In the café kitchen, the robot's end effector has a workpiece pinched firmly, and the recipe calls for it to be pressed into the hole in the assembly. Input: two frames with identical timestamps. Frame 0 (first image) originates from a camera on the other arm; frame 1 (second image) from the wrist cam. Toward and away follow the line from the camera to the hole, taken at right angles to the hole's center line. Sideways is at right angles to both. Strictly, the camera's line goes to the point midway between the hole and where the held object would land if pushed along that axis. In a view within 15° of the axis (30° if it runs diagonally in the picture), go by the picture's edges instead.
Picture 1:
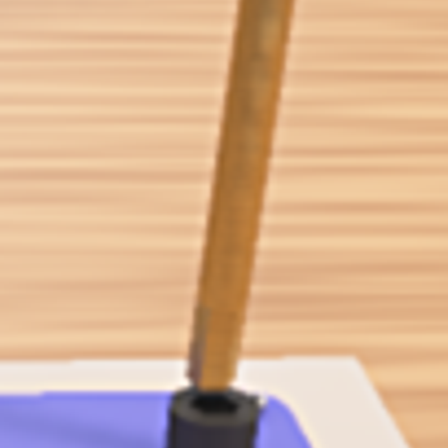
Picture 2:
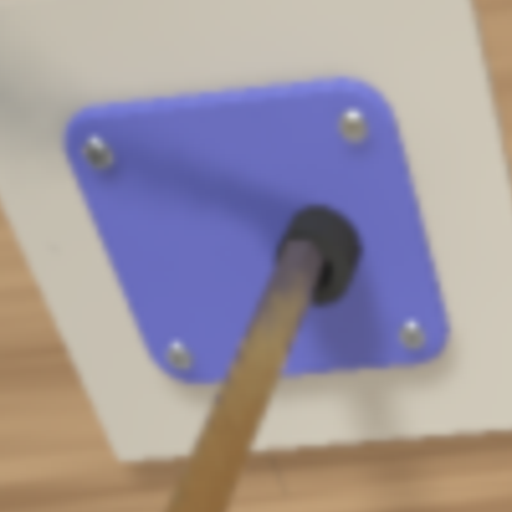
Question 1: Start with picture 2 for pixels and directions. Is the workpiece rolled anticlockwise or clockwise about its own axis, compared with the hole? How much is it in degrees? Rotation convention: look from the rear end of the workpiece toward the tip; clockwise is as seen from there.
Unclear from this view: probably between 22° clockwise and 10° anticlockwise. A closer look or another angle would help.
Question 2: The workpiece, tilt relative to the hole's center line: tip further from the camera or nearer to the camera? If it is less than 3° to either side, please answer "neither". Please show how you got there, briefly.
Tip at (303, 257)
50 mm back along its center line: (226, 438)
If it were straight, that would be at (213, 457)
The difference has a component of 21.8 px nearer to the camera
At about 6.66 px/mm, that's 21.8 / 6.66 = 3.3 mm
Its rear end leans asin(3.3 / 50) = 4° that way, so its tip points further from the camera
Answer: Further
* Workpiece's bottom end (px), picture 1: (209, 382)
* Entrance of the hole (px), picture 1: (214, 404)
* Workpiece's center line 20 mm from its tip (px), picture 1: (234, 215)
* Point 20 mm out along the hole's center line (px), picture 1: (233, 241)
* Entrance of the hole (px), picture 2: (312, 269)
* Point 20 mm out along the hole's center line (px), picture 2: (281, 342)
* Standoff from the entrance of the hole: 1.6 mm
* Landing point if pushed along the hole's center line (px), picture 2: (305, 252)
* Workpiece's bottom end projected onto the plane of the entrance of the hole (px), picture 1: (208, 394)
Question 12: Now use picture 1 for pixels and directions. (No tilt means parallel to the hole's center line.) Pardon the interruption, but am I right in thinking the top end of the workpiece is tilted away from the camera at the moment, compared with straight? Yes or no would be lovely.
Yes
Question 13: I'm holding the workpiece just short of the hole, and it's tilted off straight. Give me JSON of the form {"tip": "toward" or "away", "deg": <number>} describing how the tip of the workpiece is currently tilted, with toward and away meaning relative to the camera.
{"tip": "toward", "deg": 3}
